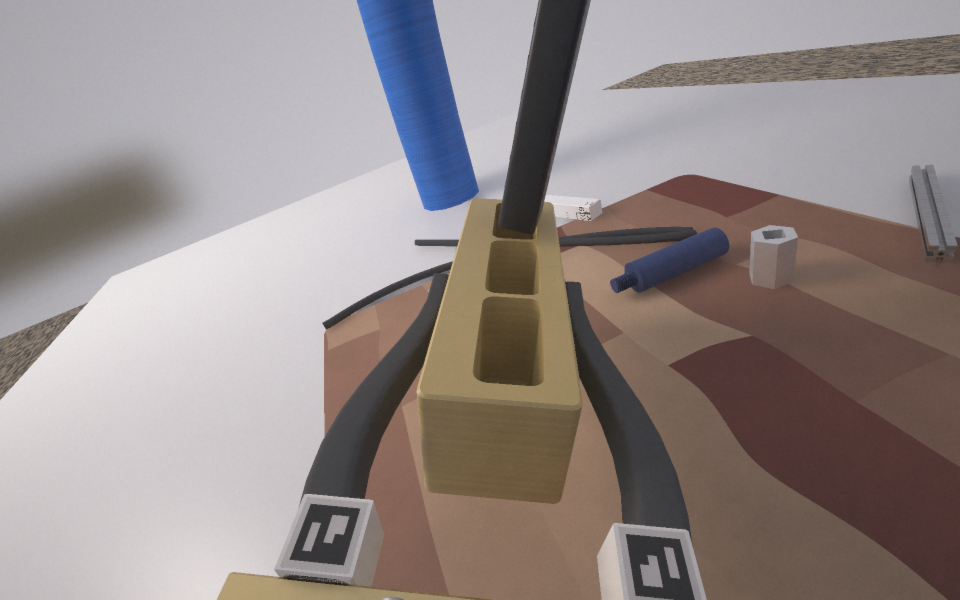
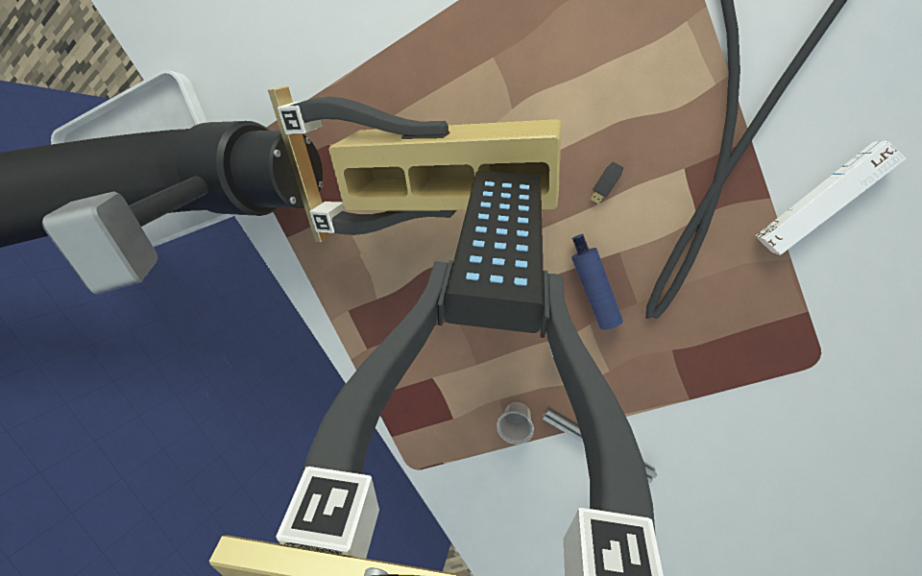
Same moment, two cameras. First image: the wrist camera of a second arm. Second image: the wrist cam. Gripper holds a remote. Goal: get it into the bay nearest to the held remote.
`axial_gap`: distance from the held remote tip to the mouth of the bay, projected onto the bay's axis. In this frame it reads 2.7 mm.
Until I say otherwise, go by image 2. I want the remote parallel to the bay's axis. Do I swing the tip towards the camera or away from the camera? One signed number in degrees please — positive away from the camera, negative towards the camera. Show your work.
If it were straight, the remote would be seen about 21° from end-on
It's seen about 26° from end-on
Its tail end leans 26 - 21 = 5° away from the camera, so its tip points towards the camera
So: 5
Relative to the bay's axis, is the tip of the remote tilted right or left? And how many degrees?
7° left
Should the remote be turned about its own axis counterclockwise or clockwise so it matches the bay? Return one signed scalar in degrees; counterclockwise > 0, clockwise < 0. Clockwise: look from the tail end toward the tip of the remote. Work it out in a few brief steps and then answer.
Across its tip, its midline runs from (474, 183) to (539, 188)
Matched to the bay, that would run from (474, 187) to (539, 184)
So it's rolled about 8° clockwise
So: 8
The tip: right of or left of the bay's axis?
Left
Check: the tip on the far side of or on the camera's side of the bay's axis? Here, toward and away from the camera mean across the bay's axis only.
Far side
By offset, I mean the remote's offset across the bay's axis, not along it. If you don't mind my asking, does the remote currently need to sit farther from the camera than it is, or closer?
closer
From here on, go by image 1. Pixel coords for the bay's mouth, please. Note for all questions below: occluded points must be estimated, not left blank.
(515, 219)
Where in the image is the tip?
(521, 217)
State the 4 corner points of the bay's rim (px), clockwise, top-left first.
(496, 202), (535, 204), (537, 240), (491, 237)
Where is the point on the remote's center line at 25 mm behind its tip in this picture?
(532, 164)
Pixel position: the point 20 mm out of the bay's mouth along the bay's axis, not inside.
(518, 179)
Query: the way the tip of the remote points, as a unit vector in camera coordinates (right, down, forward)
[-0.15, 0.85, 0.50]
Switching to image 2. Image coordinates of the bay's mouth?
(513, 179)
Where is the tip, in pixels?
(506, 185)
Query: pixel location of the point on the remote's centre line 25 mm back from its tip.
(504, 206)
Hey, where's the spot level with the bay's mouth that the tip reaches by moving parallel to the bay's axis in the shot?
(507, 184)
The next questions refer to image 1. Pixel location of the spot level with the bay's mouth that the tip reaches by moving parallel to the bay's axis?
(521, 222)
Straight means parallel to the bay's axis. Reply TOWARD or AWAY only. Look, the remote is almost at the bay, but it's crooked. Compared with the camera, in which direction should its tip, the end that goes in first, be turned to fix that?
AWAY
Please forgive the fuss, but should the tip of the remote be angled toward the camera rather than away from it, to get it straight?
No
